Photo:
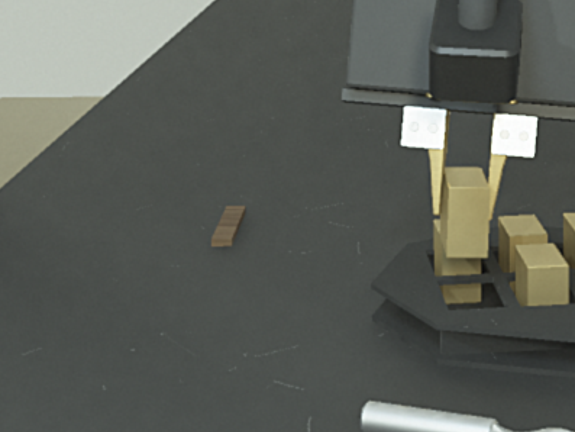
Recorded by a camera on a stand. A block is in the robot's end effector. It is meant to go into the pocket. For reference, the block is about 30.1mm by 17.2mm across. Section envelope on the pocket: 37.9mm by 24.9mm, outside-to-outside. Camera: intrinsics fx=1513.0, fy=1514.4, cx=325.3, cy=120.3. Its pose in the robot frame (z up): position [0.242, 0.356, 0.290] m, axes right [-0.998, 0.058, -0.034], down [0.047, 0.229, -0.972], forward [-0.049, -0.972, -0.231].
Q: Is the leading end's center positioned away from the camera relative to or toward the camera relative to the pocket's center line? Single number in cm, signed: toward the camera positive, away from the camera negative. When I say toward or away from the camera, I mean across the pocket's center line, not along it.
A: 0.03
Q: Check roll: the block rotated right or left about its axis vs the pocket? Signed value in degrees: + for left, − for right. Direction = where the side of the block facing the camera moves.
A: 2
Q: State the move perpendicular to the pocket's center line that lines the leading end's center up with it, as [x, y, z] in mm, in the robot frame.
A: [-3.3, 0.2, 0.0]
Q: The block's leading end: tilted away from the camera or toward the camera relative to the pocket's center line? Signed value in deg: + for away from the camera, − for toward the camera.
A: 1
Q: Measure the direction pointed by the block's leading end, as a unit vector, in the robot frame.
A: [0.05, -0.02, -1.00]
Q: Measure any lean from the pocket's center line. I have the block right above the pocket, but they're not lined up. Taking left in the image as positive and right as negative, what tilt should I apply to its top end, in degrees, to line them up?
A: 3°
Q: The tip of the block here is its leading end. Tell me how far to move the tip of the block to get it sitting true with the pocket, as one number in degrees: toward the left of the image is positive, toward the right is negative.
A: -3°
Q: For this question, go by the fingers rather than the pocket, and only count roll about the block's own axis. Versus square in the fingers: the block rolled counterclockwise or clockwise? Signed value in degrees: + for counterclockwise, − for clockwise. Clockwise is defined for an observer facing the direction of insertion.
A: 10
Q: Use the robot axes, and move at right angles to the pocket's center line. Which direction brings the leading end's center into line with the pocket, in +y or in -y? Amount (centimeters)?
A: 0.02 cm +y
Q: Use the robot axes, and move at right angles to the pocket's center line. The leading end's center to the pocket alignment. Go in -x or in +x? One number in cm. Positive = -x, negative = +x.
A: 0.33
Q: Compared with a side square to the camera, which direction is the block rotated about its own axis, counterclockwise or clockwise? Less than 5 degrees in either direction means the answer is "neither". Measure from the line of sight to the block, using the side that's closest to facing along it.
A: Counterclockwise
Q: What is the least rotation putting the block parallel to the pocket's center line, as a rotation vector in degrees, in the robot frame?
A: [1, 3, 0]
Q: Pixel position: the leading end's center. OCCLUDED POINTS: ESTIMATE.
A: [463, 246]
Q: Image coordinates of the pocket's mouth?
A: [471, 293]
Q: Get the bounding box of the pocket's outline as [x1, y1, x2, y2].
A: [436, 277, 507, 310]
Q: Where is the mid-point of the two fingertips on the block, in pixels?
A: [462, 217]
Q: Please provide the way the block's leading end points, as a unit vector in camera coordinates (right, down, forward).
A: [-0.02, 0.97, 0.25]
